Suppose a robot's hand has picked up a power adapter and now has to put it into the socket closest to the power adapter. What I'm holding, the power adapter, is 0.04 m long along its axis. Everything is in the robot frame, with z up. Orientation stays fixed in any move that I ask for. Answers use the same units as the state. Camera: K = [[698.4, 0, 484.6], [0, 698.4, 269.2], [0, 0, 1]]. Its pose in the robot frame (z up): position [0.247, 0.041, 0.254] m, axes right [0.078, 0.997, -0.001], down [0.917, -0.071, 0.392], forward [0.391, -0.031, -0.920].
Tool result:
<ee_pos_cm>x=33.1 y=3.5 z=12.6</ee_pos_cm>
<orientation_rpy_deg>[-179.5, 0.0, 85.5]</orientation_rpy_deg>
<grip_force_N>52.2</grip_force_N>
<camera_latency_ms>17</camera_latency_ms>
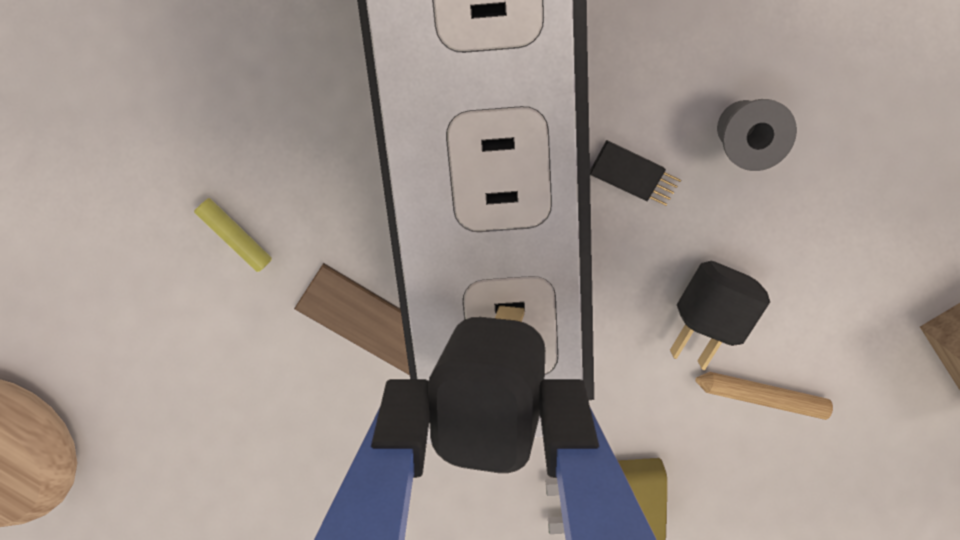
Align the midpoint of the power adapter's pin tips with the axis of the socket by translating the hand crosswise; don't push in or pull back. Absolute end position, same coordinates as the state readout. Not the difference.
x=33.1 y=3.5 z=12.6
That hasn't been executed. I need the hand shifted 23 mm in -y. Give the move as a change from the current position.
x=0.0 y=-2.3 z=0.0
